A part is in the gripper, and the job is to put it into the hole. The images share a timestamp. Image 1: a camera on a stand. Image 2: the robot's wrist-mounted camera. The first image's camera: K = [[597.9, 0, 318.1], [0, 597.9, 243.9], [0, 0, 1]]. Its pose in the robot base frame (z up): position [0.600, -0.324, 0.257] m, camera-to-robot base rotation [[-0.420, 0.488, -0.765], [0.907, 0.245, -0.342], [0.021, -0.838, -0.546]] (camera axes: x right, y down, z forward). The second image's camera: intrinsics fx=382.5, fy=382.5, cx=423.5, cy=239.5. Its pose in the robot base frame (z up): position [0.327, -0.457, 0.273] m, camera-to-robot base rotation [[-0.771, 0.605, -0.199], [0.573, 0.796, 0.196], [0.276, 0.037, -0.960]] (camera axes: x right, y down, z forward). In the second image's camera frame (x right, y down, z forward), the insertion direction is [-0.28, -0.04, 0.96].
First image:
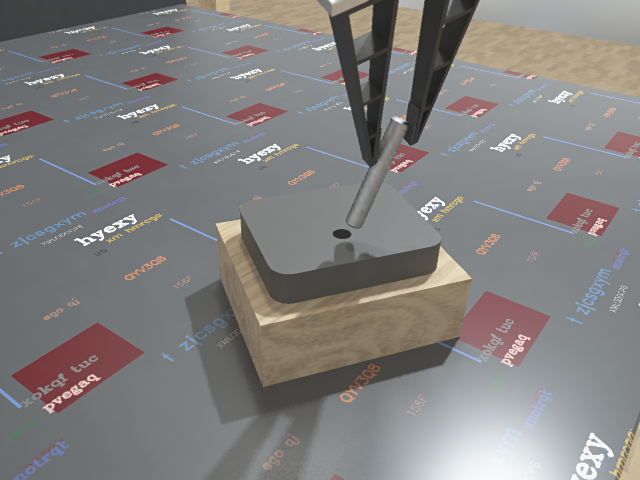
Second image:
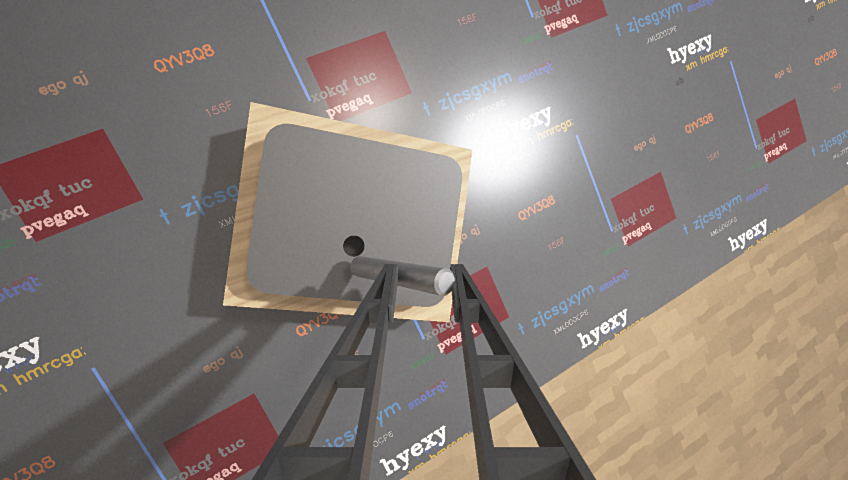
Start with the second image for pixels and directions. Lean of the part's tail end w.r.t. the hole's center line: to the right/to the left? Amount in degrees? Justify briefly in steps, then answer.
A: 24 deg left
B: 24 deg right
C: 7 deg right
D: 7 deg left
Tip at (358, 266)
50 mm back along its center line: (420, 277)
If it were straight, that would be at (372, 279)
The difference has a component of 49.8 px to the right
At about 2.48 px/mm, that's 49.8 / 2.48 = 20.1 mm
Its tail end leans asin(20.1 / 50) = 24° that way, so its tip points to the left
=> B
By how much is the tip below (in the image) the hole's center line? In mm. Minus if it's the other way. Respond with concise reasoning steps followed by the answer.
Tip at (358, 266), hole at (353, 246)
Gap along the axis ≈ 11.1 mm
Pushed straight in, it lands at (356, 263)
Its miss has a component of 17.9 px toward the bottom of the picture
Scale that way ≈ 1.86 px/mm
Offset = 17.9 / 1.86 = 9.6 mm
=> +9.6
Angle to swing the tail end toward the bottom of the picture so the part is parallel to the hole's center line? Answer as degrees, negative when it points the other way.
-1
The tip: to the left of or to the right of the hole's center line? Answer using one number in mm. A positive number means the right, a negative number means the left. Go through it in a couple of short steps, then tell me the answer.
Tip at (358, 266), hole at (353, 246)
Gap along the axis ≈ 11.1 mm
Pushed straight in, it lands at (356, 263)
Its miss has a component of 1.9 px to the right
Scale that way ≈ 1.89 px/mm
Offset = 1.9 / 1.89 = 1.0 mm
=> +1.0
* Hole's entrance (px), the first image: (342, 234)
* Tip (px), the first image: (352, 225)
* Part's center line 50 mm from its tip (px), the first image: (388, 146)
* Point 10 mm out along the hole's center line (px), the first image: (342, 219)
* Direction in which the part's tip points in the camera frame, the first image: [-0.38, 0.86, 0.34]
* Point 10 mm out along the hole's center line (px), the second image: (355, 247)
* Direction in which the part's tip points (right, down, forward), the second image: [-0.64, -0.04, 0.77]
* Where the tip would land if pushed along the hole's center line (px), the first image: (351, 241)
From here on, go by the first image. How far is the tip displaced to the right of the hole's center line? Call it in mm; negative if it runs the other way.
+6.0
